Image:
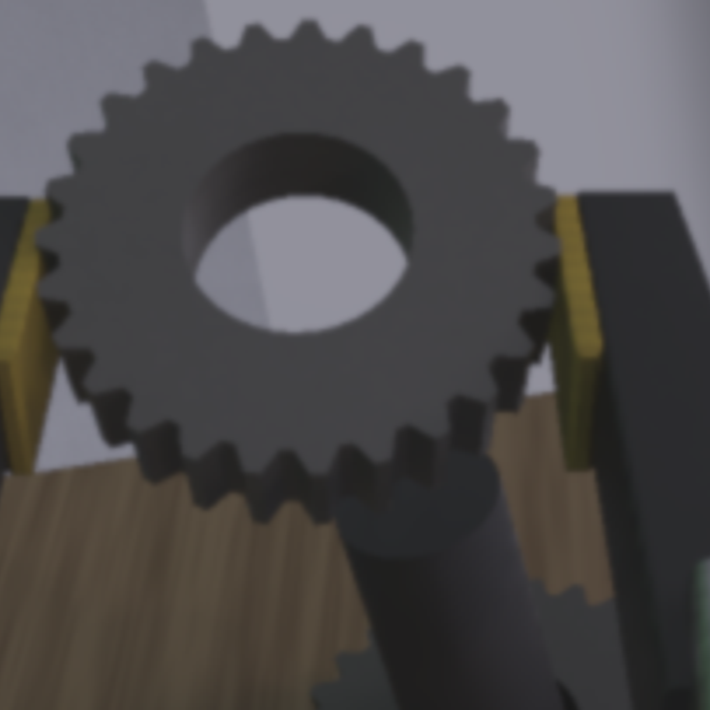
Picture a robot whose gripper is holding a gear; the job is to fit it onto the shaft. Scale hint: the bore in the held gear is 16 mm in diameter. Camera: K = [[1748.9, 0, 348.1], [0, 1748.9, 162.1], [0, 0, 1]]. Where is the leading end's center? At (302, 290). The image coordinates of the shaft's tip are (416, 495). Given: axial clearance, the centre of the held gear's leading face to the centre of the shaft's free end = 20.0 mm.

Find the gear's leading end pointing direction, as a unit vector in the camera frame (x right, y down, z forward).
[0.01, 0.54, 0.84]

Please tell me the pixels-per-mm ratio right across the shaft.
12.8

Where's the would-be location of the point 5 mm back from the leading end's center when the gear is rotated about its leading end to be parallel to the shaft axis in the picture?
(284, 234)

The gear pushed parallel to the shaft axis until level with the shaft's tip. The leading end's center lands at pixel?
(368, 491)

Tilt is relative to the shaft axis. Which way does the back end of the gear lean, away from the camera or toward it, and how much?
Toward the camera, 28 degrees.

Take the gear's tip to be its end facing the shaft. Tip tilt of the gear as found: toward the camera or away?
As found, the tip is tilted 28° away from the camera.

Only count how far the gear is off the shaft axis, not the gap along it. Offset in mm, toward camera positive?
-2.1 mm

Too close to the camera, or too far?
Too far.

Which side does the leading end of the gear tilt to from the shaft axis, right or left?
Left

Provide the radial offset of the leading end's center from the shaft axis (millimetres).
4.1 mm
